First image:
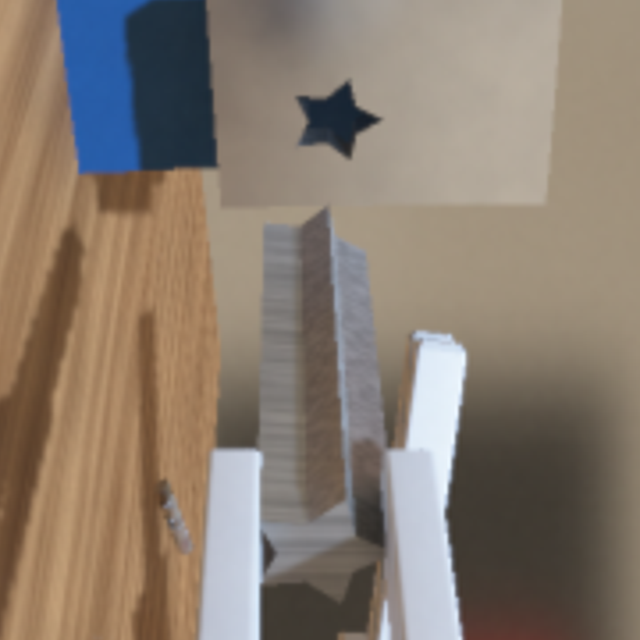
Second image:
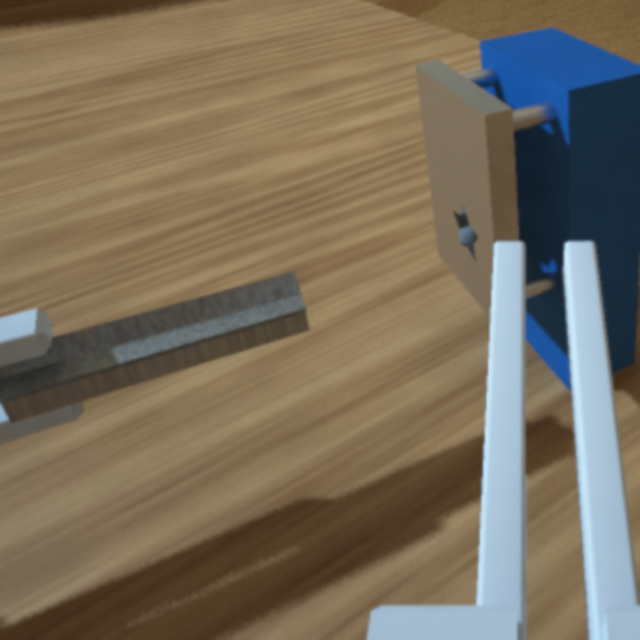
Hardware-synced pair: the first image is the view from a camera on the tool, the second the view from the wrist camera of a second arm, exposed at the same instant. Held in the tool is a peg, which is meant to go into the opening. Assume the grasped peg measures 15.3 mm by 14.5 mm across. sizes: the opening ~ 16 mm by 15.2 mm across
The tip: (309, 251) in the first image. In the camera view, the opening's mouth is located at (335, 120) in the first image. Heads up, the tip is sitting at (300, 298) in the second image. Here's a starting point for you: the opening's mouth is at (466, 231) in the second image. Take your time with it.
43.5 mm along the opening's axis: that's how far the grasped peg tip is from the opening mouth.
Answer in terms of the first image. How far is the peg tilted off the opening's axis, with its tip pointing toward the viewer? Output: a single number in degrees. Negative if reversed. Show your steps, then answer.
If it were straight, the peg would be seen about 32° from end-on
It's seen about 31° from end-on
Its rear end leans 32 - 31 = 1° toward the viewer, so its tip points away from the viewer
So: -1
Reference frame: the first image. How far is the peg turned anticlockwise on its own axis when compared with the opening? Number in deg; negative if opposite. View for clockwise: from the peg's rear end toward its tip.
-2
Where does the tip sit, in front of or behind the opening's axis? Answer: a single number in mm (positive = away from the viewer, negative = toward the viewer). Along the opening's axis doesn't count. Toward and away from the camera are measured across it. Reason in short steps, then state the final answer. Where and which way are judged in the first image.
The first image: tip at (309, 251), opening at (335, 120)
The second image: tip at (300, 298), opening at (466, 231)
Let g be the gap along the axis, d the offset away from the first image's camera, and s the offset to the right in the first image
s ≈ -4.2 mm
In the first image it looks 18.5 mm out along the axis: 0.43 g + 0.9 d + 0.02 s = 18.5
In the second image it looks 42.1 mm out along the axis: 0.95 g - 0.26 d - 0.18 s = 42.1
Solving: g = 43.5 mm, d = -0.1 mm
So: -0.1
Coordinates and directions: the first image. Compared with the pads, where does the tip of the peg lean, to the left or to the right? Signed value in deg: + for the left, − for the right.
0
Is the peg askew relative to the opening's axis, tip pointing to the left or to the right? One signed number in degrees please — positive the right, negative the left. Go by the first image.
-1
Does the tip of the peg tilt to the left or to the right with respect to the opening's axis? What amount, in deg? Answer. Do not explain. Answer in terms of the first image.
1 degree left
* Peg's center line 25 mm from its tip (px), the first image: (313, 353)
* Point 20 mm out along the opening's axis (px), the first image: (336, 174)
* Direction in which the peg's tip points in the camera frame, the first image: [0.00, -0.62, 0.78]
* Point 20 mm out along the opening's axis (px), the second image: (392, 254)
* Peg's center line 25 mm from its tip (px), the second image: (187, 330)
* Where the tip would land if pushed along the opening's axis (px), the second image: (467, 245)
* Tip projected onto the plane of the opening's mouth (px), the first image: (310, 120)
